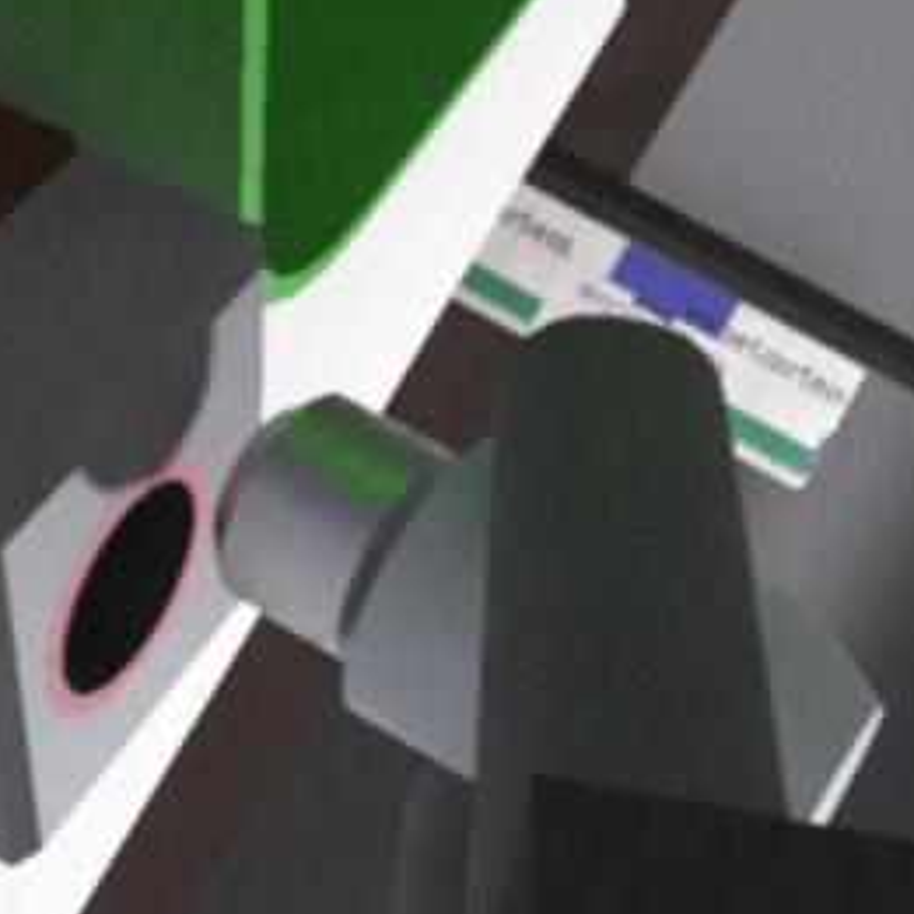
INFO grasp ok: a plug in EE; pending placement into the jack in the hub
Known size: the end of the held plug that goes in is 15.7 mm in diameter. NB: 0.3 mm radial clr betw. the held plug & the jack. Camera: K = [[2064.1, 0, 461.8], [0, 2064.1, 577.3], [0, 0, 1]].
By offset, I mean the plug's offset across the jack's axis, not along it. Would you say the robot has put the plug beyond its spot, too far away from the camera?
Yes
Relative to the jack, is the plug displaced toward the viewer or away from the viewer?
Away from the viewer
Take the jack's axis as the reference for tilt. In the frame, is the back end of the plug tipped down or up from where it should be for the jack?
down
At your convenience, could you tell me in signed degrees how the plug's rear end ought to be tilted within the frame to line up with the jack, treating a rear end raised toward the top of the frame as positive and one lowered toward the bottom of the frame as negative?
+4°
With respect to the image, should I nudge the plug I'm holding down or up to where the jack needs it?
down
